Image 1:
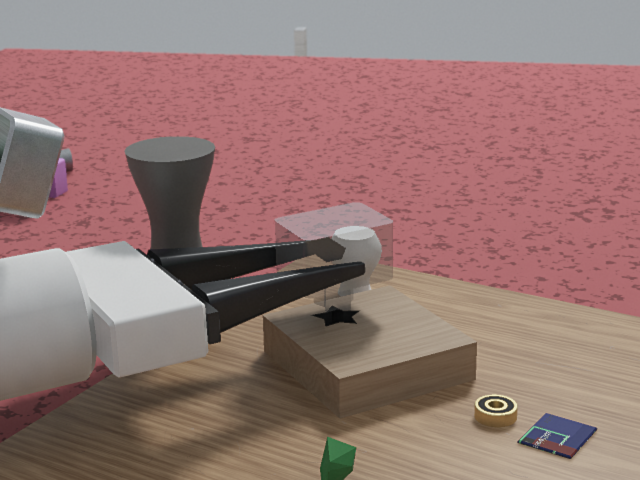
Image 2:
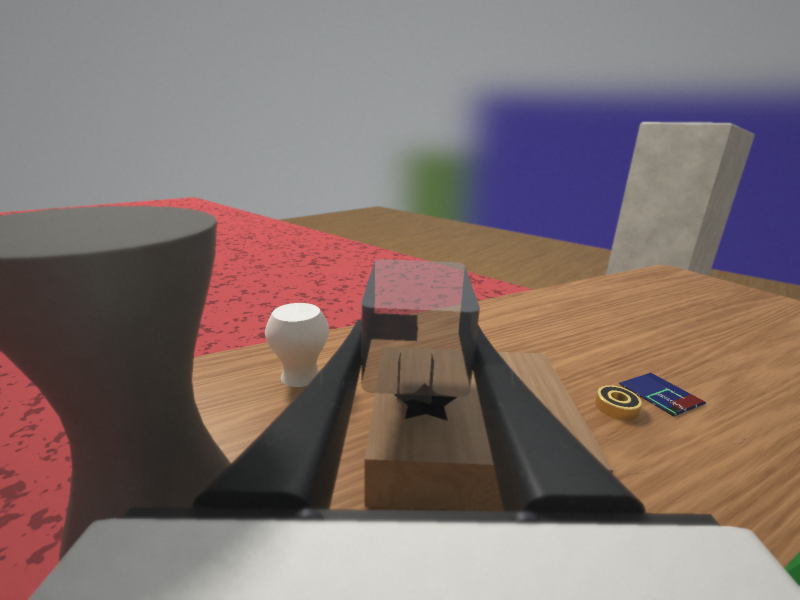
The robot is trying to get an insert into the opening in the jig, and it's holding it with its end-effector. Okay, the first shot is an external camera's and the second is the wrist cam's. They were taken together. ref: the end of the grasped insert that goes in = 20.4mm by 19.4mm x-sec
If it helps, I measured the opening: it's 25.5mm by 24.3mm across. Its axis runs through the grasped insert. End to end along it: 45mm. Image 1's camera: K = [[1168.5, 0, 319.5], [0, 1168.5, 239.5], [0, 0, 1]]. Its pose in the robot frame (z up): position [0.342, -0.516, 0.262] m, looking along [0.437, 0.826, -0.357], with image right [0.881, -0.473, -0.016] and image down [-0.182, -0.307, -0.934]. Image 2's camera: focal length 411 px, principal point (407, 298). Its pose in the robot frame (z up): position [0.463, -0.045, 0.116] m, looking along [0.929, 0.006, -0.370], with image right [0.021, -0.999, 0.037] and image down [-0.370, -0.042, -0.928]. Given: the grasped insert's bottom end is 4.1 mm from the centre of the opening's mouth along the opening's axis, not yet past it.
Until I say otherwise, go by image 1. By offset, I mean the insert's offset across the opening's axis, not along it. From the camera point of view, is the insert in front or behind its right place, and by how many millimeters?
Behind, 4.8 mm
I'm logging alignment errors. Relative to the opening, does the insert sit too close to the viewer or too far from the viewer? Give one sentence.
It sits too far from the viewer.
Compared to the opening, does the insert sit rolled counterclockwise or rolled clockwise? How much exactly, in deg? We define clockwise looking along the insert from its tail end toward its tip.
0.0°
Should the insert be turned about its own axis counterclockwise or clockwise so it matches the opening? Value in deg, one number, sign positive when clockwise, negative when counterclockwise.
0.0
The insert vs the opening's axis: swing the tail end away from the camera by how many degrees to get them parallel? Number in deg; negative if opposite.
0.3
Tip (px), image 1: (335, 304)
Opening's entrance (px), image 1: (337, 316)
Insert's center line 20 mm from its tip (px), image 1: (334, 267)
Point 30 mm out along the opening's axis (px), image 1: (336, 260)
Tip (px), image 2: (414, 390)
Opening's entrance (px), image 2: (425, 402)
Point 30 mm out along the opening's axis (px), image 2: (430, 332)
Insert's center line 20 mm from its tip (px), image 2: (416, 344)
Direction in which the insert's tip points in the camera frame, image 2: [-0.04, 0.93, 0.38]
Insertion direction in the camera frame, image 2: [-0.04, 0.93, 0.37]
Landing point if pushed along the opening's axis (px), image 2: (413, 399)
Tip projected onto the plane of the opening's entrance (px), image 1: (335, 312)
